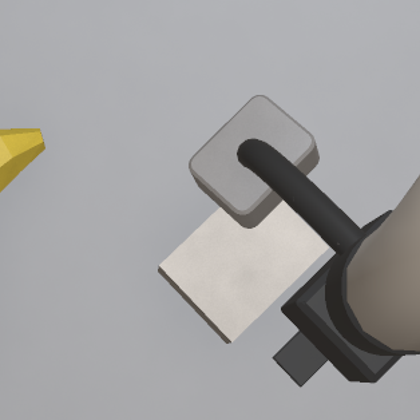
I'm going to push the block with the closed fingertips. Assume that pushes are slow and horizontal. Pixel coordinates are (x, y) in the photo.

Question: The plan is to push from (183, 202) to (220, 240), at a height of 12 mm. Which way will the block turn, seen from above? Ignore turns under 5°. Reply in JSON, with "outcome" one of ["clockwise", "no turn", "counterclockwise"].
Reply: {"outcome": "no turn"}
